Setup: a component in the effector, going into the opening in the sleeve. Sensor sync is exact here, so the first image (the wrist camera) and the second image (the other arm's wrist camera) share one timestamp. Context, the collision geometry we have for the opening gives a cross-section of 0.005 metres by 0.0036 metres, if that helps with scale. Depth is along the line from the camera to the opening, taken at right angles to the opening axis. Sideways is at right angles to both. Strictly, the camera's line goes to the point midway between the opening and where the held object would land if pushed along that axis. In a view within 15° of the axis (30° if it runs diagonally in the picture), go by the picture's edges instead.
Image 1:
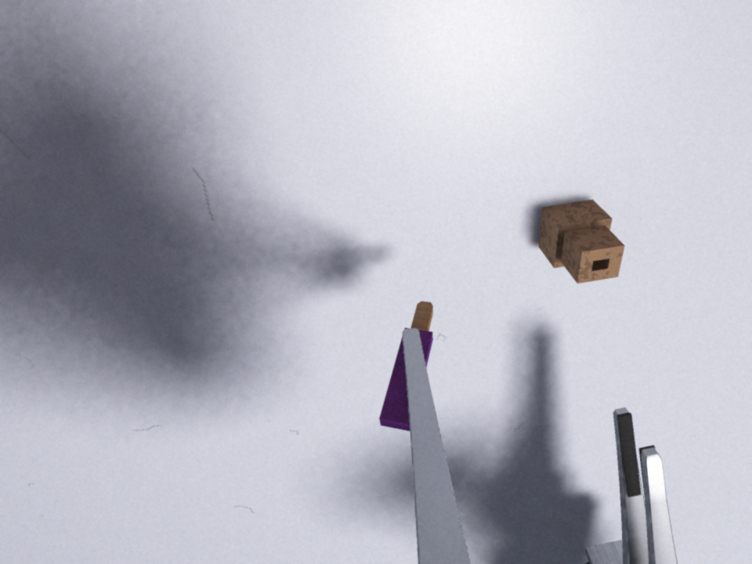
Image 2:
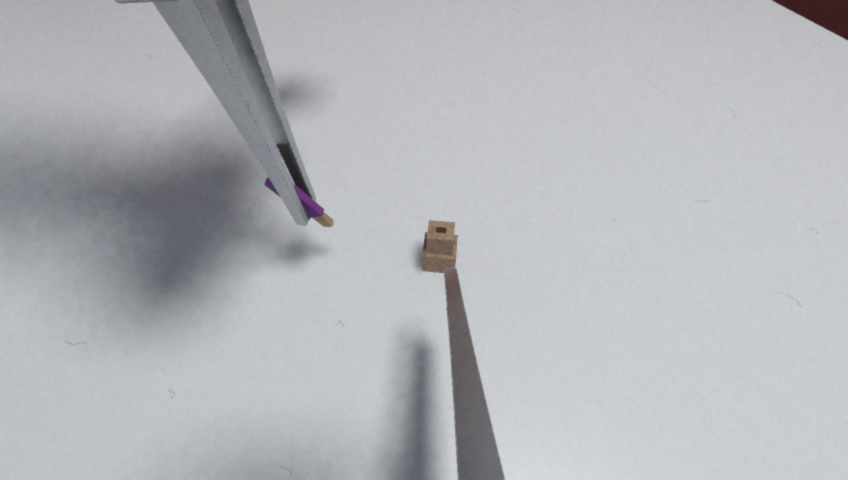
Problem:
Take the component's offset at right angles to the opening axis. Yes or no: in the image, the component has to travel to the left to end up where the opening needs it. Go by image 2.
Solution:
No
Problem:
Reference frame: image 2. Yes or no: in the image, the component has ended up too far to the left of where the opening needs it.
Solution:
Yes
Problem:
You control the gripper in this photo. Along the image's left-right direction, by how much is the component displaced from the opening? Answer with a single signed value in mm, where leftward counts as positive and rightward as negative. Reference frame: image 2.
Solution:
+50.9 mm
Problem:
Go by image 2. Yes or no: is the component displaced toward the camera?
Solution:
No
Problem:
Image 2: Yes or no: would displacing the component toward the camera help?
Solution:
Yes
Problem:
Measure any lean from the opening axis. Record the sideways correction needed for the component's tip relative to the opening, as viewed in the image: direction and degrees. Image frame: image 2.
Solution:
Left, 25.6°
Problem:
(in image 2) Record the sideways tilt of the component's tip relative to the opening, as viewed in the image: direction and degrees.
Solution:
Right, 25.6°
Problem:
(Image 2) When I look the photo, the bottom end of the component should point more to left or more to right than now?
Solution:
left
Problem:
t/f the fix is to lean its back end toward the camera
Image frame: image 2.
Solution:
false
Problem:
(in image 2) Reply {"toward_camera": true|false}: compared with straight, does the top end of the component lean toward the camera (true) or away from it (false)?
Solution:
{"toward_camera": true}
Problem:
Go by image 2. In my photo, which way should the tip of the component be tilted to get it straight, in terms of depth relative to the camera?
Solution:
Toward the camera
